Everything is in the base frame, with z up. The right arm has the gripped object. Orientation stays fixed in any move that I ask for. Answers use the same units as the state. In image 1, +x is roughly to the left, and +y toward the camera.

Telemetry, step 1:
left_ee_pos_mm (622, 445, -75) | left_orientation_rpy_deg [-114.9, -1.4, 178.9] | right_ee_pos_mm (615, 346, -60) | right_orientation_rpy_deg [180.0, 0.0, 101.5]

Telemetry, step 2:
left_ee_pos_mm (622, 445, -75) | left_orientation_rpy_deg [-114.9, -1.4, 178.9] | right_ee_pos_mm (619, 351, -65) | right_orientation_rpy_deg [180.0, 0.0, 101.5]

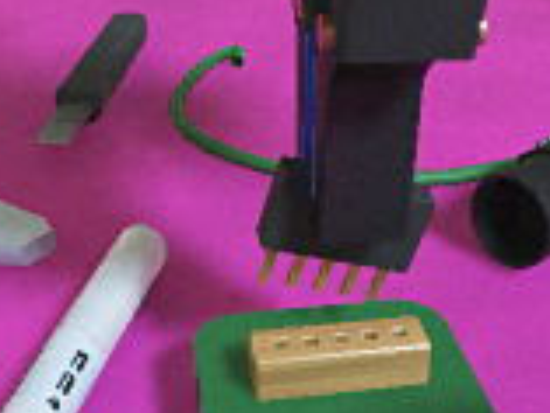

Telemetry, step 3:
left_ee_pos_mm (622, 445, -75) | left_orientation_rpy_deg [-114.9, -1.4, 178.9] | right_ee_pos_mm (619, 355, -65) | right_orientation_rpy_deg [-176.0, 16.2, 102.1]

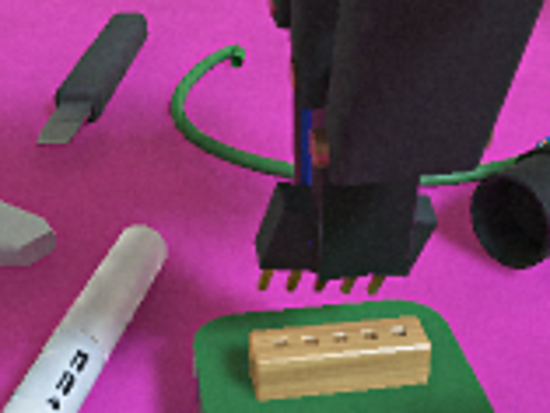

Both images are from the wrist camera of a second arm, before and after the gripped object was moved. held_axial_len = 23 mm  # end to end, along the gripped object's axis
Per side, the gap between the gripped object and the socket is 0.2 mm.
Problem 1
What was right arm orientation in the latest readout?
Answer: [-176.0, 16.2, 102.1]
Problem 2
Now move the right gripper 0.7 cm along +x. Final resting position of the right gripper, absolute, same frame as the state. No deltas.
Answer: (626, 355, -65)
